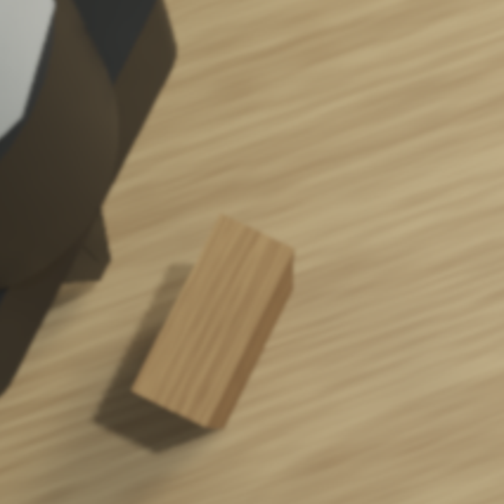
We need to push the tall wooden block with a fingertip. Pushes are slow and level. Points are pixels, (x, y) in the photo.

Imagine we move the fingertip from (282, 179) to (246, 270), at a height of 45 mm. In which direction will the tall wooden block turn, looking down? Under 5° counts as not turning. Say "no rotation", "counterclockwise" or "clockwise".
no rotation
